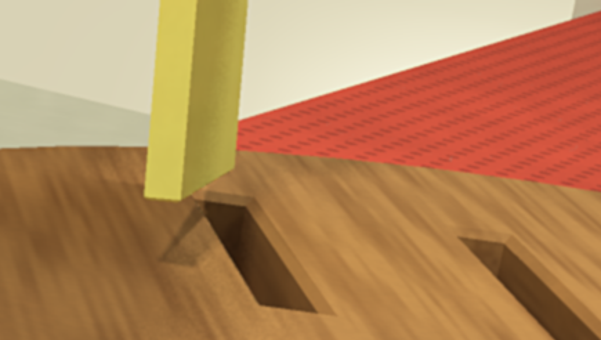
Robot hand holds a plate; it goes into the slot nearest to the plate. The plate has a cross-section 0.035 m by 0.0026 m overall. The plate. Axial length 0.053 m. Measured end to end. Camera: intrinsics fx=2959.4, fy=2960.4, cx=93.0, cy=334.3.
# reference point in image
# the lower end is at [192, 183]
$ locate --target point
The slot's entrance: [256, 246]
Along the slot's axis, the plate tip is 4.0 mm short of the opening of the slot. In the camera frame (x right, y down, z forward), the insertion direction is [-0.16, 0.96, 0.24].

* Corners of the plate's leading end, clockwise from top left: [143, 199], [202, 167], [234, 170], [180, 203]
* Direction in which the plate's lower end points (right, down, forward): [-0.08, 0.99, 0.13]
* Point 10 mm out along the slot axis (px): [279, 118]
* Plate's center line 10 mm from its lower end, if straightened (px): [215, 54]
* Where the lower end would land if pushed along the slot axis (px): [183, 235]
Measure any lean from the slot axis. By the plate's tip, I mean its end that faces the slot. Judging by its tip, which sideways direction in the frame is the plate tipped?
Right
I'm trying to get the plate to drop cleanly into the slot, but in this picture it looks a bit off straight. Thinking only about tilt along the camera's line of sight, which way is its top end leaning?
Away from the camera
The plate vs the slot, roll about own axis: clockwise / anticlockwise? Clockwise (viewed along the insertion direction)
Clockwise
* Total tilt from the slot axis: 8 degrees
